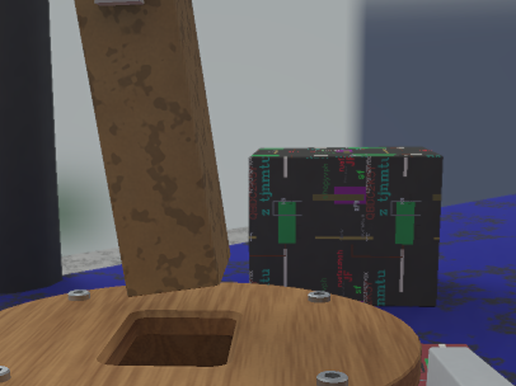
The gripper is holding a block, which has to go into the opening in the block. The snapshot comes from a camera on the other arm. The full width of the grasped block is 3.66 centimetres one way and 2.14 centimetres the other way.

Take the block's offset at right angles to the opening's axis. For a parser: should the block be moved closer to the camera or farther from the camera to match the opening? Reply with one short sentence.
It should be moved closer to the camera.
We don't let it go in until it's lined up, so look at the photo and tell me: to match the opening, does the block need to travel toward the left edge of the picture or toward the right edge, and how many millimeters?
Toward the left edge, 2.1 mm
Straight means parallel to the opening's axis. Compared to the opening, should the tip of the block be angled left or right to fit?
Left.
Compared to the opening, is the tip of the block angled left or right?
Right.
